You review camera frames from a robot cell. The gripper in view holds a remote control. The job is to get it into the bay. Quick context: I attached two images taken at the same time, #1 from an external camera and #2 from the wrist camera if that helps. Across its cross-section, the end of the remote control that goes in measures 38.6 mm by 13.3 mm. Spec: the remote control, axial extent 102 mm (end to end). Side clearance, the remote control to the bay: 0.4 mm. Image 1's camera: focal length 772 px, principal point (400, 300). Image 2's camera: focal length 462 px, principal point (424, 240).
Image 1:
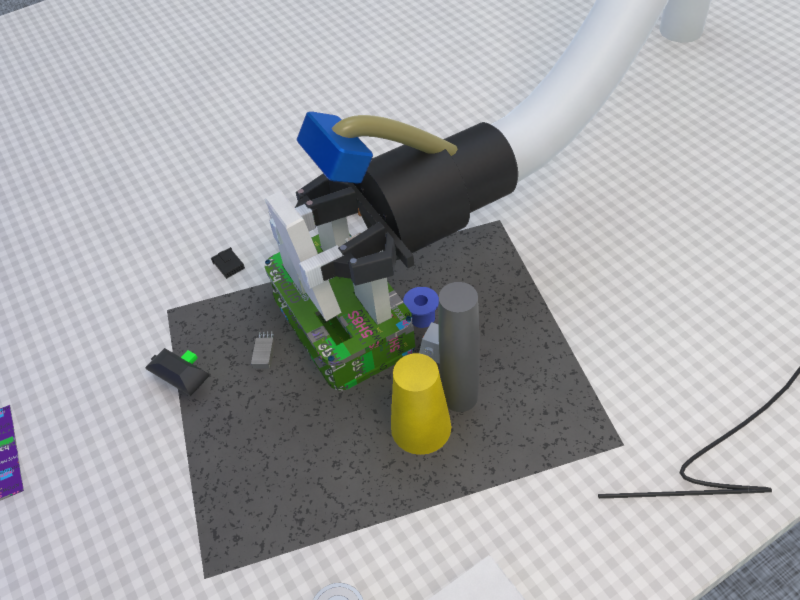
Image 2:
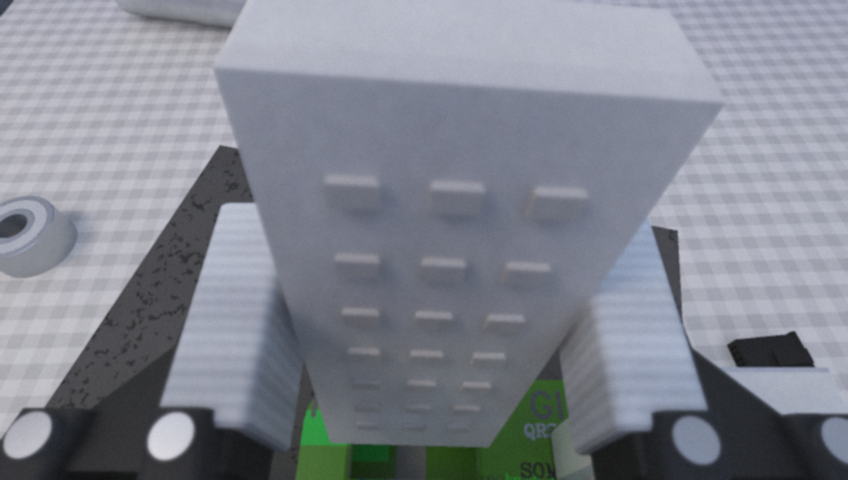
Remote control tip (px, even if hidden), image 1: (323, 302)
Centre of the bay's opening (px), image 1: (333, 324)
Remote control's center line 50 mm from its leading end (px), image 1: (305, 259)
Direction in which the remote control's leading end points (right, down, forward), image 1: [0.20, 0.63, 0.75]
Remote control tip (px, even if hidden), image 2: (410, 418)
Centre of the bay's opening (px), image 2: (413, 453)
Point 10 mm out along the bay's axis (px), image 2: (412, 447)
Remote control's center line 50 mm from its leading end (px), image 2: (425, 326)
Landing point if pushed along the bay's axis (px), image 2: (414, 440)
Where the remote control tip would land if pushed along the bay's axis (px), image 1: (328, 326)

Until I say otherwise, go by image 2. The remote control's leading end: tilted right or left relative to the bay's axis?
Left

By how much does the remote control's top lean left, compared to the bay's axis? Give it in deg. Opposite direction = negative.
-5

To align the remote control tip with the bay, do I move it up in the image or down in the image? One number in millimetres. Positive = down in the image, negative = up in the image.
3.7

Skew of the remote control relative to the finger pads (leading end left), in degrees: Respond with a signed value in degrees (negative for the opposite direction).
5

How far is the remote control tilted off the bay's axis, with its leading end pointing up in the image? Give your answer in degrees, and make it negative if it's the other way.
-6

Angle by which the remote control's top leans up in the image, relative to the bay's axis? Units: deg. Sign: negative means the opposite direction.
6

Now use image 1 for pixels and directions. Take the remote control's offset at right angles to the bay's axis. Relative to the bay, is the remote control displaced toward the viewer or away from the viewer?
Toward the viewer

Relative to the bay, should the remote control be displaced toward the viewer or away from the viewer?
Away from the viewer
